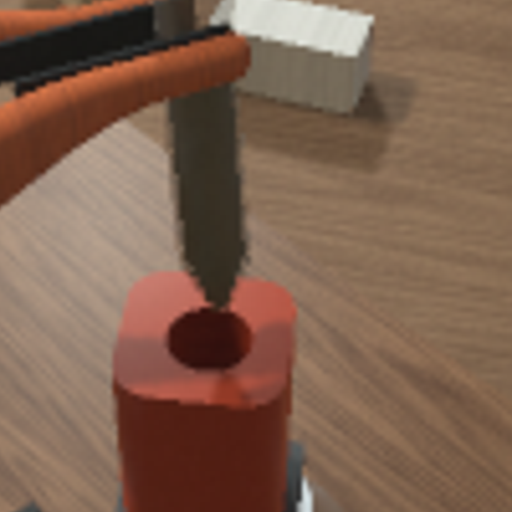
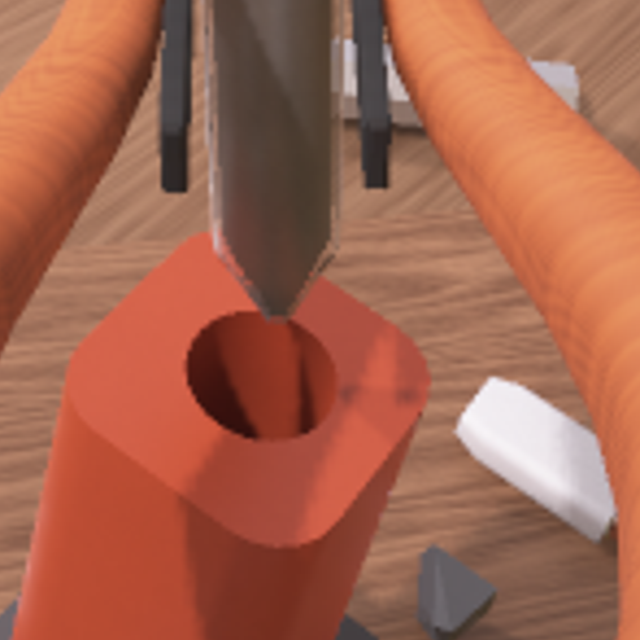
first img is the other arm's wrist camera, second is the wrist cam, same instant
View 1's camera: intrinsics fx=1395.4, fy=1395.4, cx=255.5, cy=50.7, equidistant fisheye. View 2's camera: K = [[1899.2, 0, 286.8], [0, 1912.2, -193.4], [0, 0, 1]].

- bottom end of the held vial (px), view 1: (219, 308)
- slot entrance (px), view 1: (209, 339)
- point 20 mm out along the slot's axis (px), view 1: (208, 263)
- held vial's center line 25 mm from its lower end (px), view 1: (209, 190)
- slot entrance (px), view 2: (262, 374)
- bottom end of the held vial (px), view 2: (278, 311)
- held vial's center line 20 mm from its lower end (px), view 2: (275, 170)
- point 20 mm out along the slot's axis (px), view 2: (300, 245)
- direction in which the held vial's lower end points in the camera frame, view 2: [0.01, 0.82, 0.57]
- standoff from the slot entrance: 0.0076 m
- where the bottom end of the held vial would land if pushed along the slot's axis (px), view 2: (263, 358)
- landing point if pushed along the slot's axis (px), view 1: (219, 336)
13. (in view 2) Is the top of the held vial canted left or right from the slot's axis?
left
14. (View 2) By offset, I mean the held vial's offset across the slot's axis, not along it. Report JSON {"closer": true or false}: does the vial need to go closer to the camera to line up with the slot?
{"closer": true}
